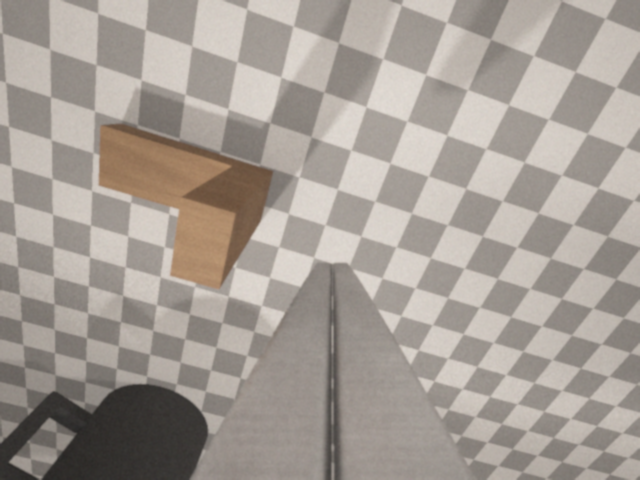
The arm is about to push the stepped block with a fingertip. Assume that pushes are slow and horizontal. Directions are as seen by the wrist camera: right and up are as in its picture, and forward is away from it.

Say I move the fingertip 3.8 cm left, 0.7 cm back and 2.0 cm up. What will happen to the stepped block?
It slides, and turns counterclockwise by about 15° (seen from above).

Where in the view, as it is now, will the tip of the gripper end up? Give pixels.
(214, 209)

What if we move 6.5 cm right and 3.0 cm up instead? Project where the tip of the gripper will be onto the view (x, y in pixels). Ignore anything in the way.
(521, 180)

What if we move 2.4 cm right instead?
(402, 269)
